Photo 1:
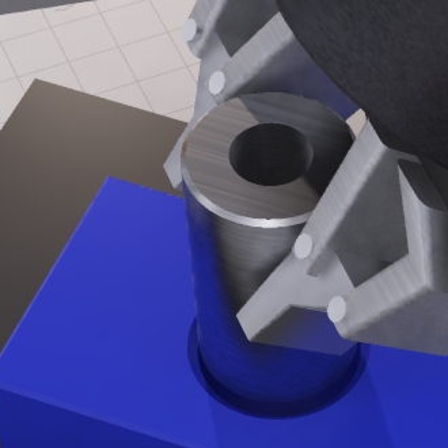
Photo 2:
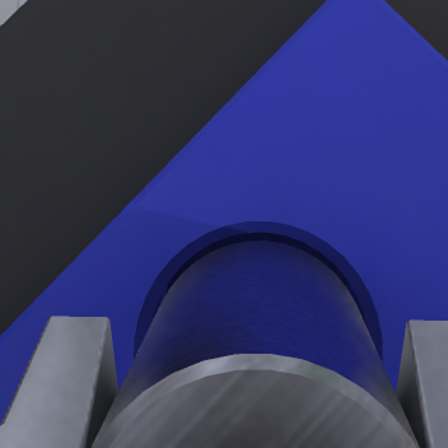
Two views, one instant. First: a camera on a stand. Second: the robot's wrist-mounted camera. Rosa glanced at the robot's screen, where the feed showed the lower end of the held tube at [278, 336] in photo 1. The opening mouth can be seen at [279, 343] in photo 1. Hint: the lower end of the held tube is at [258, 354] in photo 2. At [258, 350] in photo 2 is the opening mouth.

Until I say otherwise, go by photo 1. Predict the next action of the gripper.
It's lined up and straight, so guide it straight in.
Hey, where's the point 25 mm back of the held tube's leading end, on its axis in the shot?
[275, 262]
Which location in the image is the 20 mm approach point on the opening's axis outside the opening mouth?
[276, 285]
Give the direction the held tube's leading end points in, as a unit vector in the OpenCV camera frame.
[-0.07, 0.59, 0.80]
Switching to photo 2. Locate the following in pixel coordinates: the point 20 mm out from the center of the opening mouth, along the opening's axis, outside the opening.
[257, 397]
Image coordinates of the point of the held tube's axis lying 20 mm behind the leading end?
[257, 403]
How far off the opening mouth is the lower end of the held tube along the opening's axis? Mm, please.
2.4 mm
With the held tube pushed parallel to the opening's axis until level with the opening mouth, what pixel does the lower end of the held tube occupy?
[258, 349]
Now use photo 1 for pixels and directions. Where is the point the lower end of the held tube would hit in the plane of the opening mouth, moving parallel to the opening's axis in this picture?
[278, 343]
